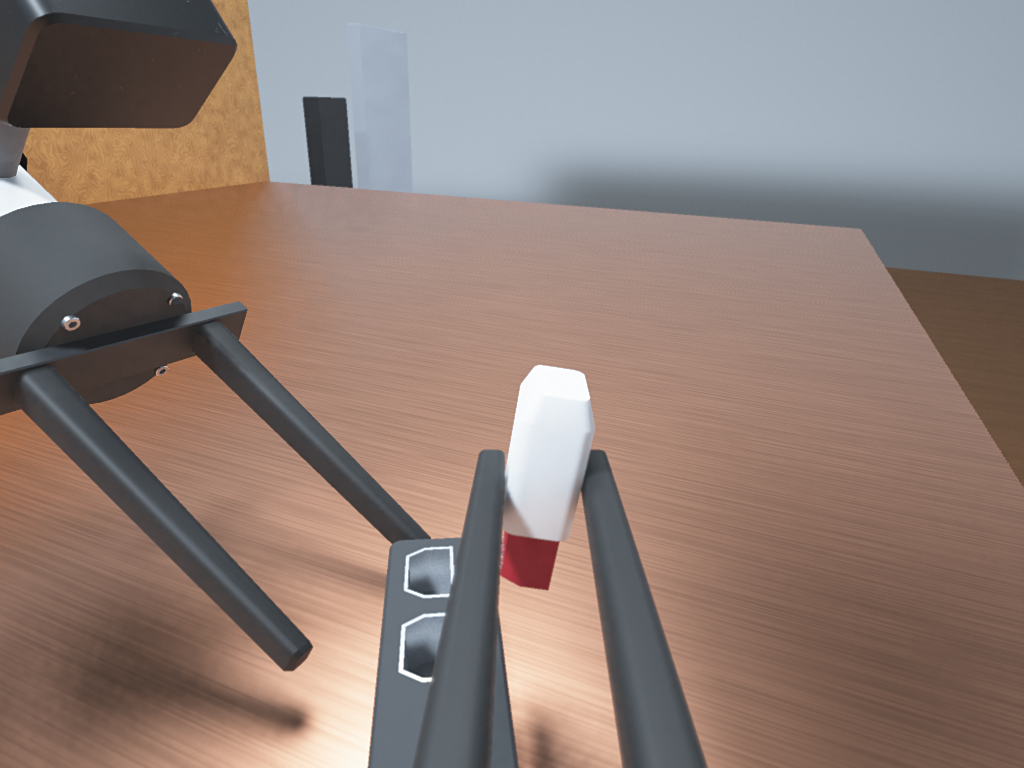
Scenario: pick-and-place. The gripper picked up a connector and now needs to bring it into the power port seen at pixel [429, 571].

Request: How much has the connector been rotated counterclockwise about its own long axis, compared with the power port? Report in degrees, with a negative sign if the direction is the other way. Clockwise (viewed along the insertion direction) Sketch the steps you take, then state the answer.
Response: Across its tip, its midline runs from (501, 558) to (547, 565)
Matched to the power port, that would run from (501, 560) to (546, 563)
So it's rolled about 7° clockwise
Final answer: -7

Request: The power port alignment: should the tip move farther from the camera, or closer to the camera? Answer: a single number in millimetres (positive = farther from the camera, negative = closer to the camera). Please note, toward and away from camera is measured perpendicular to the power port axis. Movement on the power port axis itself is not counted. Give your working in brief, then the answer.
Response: Tip at (524, 562), power port at (429, 571)
Gap along the axis ≈ 16.3 mm
Pushed straight in, it lands at (522, 609)
Its miss has a component of 40.0 px closer to the camera
Scale that way ≈ 2.46 px/mm
Offset = 40.0 / 2.46 = 16.3 mm
Final answer: 16.3

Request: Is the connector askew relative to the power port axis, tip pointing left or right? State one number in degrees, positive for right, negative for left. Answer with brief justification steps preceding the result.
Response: Tip at (524, 562)
50 mm back along its center line: (558, 391)
If it were straight, that would be at (530, 390)
The difference has a component of 28.2 px right
At about 4.27 px/mm, that's 28.2 / 4.27 = 6.6 mm
Its upper end leans asin(6.6 / 50) = 8° that way, so its tip points left
Final answer: -8

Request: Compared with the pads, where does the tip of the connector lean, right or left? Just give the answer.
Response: Left
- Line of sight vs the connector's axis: 52°
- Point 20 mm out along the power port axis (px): (427, 515)
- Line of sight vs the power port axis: 50°
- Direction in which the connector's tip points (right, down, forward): [-0.16, 0.91, 0.39]
